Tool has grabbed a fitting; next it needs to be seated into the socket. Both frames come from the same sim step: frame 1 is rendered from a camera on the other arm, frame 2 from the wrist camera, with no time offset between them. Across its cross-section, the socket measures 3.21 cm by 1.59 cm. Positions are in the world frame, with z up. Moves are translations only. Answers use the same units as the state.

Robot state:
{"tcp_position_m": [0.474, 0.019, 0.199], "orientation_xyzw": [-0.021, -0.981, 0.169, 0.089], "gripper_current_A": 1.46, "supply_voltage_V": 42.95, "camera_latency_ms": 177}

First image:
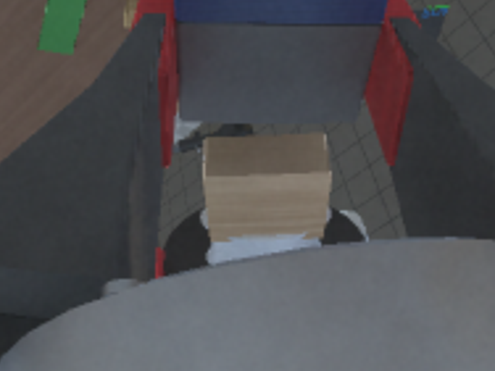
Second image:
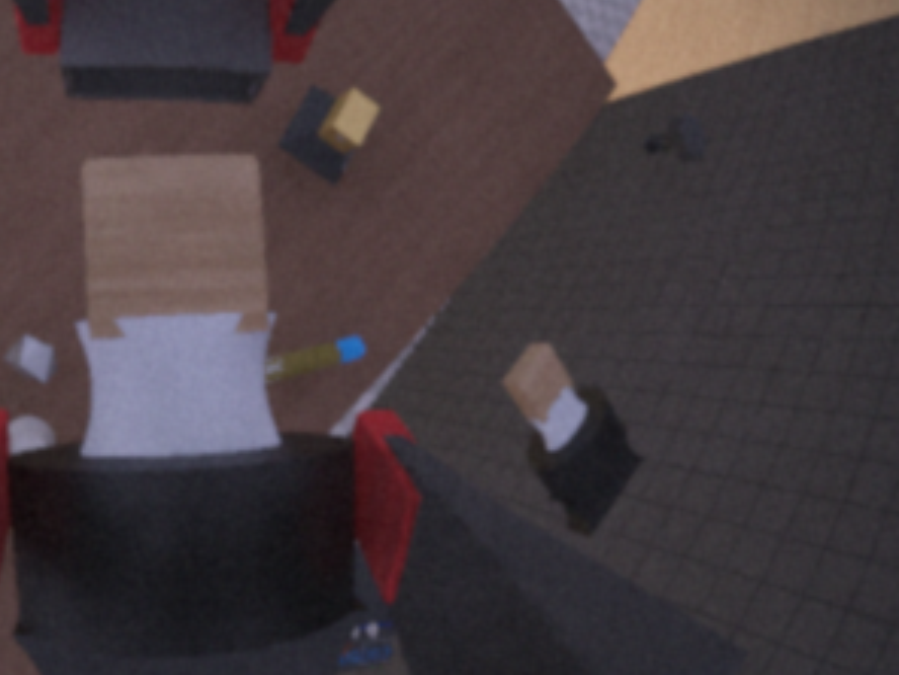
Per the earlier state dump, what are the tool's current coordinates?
[0.474, 0.019, 0.199]

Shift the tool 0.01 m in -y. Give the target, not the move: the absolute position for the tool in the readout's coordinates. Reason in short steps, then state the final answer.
Now at [0.474, 0.019, 0.199]
Move by [0.000, -0.010, 0.000]
x: 0.474 + 0.000 = 0.474
y: 0.019 - 0.010 = 0.009
z: 0.199 + 0.000 = 0.199
Answer: [0.474, 0.009, 0.199]

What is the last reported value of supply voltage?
42.95 V
